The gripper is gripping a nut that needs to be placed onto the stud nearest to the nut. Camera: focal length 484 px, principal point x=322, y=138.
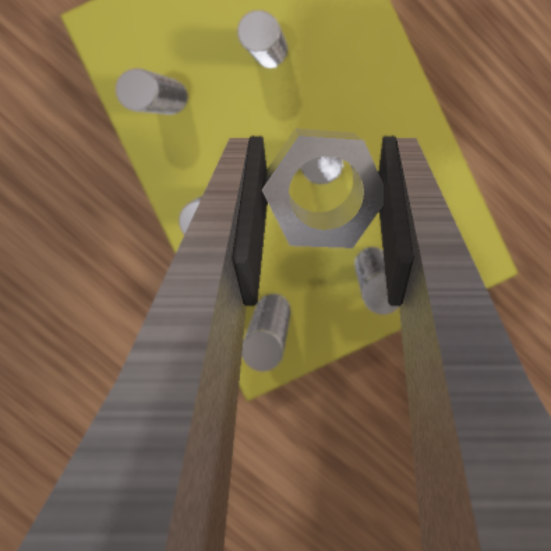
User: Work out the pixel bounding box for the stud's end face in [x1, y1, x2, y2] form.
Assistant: [300, 142, 342, 184]
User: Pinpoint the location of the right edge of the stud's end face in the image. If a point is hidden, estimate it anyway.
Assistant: x=342, y=163
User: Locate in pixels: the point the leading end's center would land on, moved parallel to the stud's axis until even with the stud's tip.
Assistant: x=320, y=164
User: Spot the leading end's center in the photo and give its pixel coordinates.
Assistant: x=319, y=179
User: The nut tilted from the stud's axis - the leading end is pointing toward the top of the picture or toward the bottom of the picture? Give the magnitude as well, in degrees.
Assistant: 7.5 degrees up
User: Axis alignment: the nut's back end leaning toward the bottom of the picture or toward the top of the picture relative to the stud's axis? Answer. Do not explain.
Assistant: down
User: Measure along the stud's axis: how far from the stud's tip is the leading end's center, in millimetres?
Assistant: Hard to tell from nearly end-on: roughly 27 to 39 mm. A side view would help.
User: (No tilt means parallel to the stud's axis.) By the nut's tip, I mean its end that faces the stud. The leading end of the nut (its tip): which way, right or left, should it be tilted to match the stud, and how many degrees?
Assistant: Right, 6.8°
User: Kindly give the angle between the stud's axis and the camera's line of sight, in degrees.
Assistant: 4.1
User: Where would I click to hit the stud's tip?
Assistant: x=321, y=163
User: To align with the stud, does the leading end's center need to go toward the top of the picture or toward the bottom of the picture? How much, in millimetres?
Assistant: 0.2 mm up
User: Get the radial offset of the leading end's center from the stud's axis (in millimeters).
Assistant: 0.2
